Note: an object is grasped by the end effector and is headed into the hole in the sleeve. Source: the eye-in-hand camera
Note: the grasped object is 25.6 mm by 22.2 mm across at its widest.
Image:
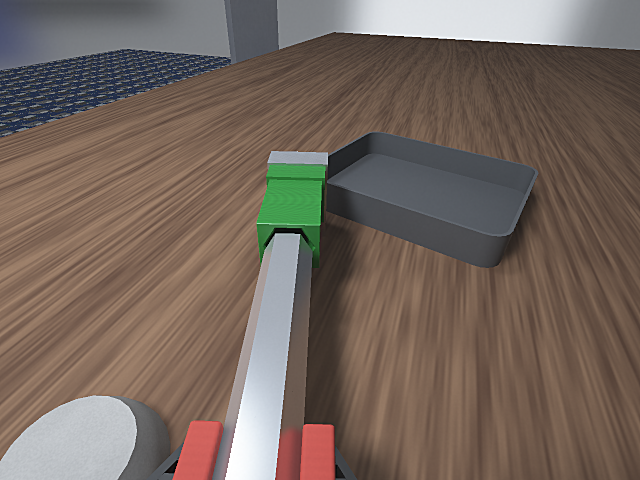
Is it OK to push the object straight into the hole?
Yes. It's lined up and straight, so guide it straight in.
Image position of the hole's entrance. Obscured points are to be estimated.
(289, 246)
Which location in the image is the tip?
(288, 249)
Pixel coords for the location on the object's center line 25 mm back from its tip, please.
(284, 280)
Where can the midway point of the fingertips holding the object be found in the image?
(263, 430)
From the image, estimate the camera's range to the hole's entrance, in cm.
19.4 cm
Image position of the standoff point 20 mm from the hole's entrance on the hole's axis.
(285, 270)
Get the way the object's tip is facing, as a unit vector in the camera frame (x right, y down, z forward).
[0.01, -0.58, 0.81]
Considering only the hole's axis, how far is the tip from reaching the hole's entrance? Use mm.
2 mm
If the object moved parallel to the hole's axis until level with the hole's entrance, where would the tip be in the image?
(289, 247)
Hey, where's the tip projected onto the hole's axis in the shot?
(288, 249)
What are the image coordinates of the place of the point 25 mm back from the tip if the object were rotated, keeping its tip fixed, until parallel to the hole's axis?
(284, 280)
